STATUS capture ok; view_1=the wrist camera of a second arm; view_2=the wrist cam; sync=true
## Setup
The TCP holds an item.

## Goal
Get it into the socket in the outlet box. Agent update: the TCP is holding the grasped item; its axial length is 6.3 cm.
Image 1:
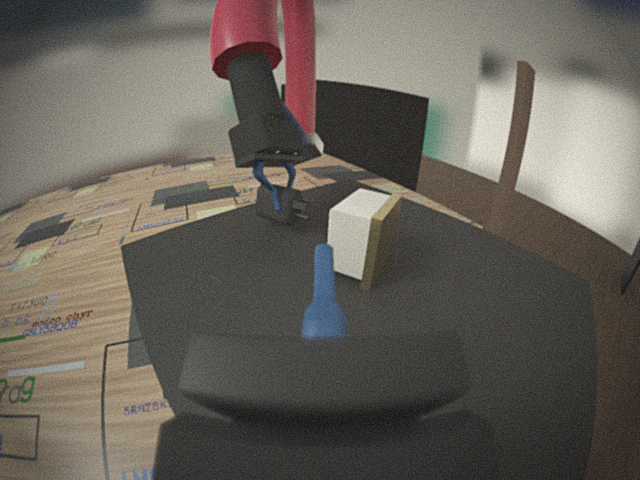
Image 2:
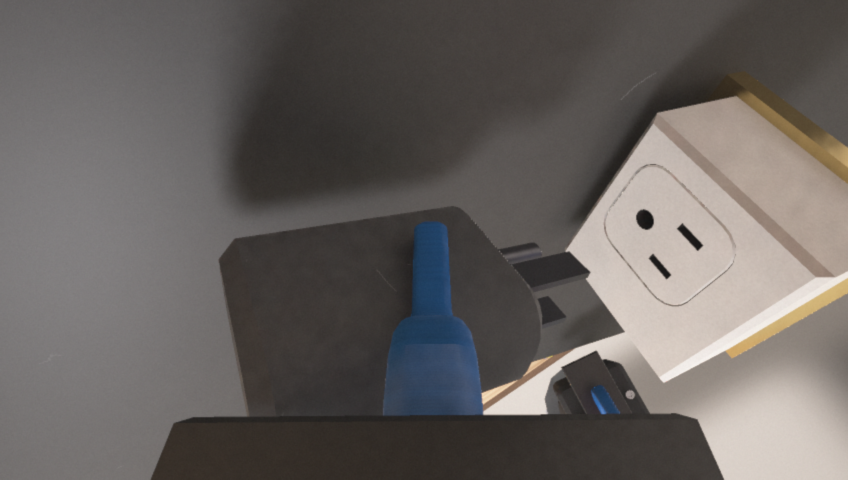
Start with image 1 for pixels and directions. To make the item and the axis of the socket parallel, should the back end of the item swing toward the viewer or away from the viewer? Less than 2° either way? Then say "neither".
Toward
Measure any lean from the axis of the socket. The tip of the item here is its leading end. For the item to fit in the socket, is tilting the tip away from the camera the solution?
Yes
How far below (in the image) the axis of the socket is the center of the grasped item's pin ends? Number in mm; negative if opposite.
-4.1
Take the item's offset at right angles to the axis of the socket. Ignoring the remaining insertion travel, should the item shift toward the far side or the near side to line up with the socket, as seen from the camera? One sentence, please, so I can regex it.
It should shift toward the near side.
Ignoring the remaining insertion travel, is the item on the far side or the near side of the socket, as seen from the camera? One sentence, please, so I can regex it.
It is on the far side.
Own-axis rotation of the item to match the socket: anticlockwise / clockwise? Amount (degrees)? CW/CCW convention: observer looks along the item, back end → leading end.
Clockwise, 12.5°
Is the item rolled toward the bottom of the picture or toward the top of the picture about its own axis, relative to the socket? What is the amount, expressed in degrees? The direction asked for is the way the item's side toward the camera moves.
Up, 12.5°
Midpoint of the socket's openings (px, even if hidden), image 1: (345, 226)
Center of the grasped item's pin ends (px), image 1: (309, 212)
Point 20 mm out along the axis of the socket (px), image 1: (324, 220)
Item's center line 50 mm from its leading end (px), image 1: (270, 201)
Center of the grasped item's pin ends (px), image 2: (552, 270)
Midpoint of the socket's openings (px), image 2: (660, 236)
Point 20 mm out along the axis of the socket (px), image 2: (600, 257)
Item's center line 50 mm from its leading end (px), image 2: (317, 328)
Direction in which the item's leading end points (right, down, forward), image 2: [0.89, -0.16, 0.43]
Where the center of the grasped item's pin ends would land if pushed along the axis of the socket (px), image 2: (678, 226)
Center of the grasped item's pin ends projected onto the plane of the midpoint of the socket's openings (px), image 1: (348, 222)
